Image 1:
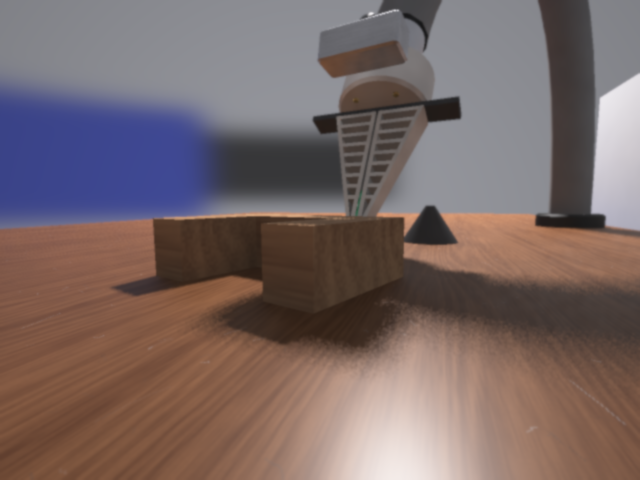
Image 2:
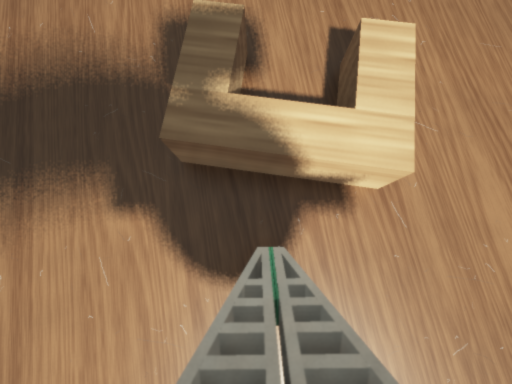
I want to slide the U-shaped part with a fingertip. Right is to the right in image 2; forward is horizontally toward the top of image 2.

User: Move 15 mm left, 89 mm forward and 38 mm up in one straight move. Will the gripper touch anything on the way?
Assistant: No
